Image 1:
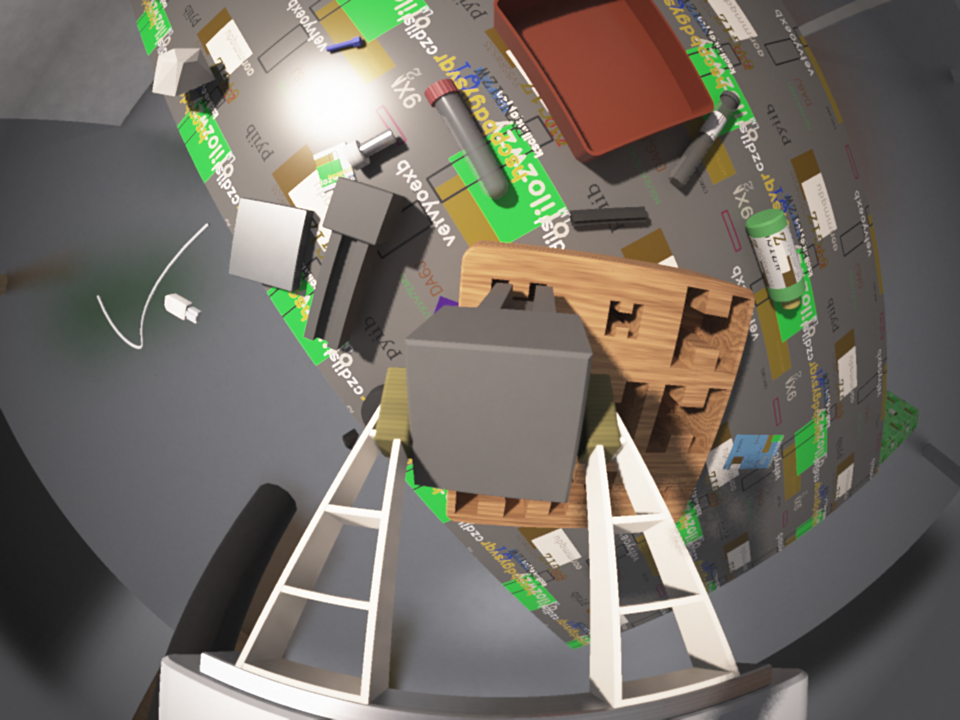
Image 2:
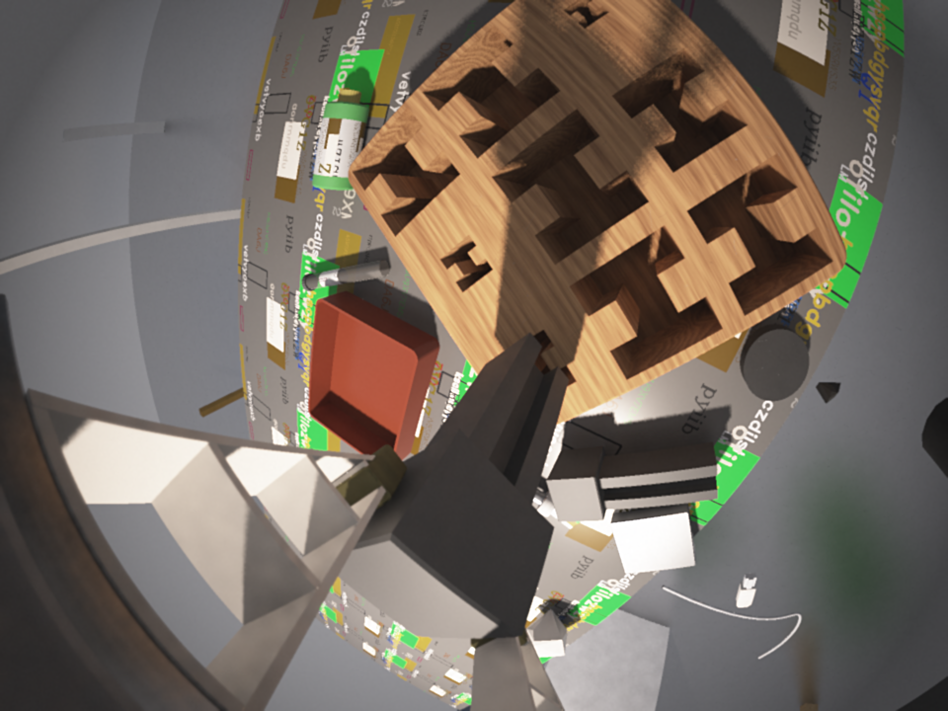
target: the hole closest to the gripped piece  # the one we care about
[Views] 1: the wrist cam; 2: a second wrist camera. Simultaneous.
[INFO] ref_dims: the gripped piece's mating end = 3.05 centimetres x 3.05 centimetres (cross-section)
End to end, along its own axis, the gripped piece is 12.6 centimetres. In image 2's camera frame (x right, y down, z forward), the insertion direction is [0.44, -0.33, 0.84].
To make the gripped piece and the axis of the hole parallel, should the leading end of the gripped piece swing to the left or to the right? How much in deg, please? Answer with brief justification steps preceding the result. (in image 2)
Leading end at (526, 371)
50 mm back along its center line: (496, 431)
If it were straight, that would be at (484, 418)
The difference has a component of 11.9 px to the right
At about 2.45 px/mm, that's 11.9 / 2.45 = 4.9 mm
Its tail end leans asin(4.9 / 50) = 6° that way, so its leading end points to the left
Answer: right, 6°
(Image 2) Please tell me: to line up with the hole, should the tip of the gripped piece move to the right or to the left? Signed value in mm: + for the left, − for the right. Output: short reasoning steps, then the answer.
Leading end at (526, 371), hole at (535, 369)
Gap along the axis ≈ 9.7 mm
Pushed straight in, it lands at (532, 365)
Its miss has a component of 3.9 px to the left
Scale that way ≈ 1.86 px/mm
Offset = 3.9 / 1.86 = 2.1 mm
Answer: -2.1
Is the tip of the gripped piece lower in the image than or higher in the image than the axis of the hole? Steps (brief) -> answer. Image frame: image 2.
Leading end at (526, 371), hole at (535, 369)
Gap along the axis ≈ 9.7 mm
Pushed straight in, it lands at (532, 365)
Its miss has a component of 3.7 px toward the top of the picture
Scale that way ≈ 1.78 px/mm
Offset = 3.7 / 1.78 = 2.1 mm
Answer: higher
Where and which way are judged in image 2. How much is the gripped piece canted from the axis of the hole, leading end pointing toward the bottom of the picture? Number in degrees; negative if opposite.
-6
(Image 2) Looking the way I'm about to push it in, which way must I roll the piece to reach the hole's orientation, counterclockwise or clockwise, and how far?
Clockwise, 3°.
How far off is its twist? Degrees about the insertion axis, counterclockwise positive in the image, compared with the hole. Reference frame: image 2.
+3
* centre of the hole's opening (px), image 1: (516, 308)
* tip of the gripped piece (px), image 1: (523, 311)
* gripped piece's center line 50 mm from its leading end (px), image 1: (516, 338)
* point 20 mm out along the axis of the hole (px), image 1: (519, 316)
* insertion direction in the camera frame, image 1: [0.03, -0.35, 0.94]
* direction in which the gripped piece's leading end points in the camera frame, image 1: [0.17, -0.35, 0.92]
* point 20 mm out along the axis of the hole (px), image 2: (523, 384)
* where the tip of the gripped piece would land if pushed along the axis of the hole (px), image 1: (521, 308)
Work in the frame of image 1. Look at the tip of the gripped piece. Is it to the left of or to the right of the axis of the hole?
right
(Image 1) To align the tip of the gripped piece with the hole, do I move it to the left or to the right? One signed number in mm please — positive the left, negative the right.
+3.0
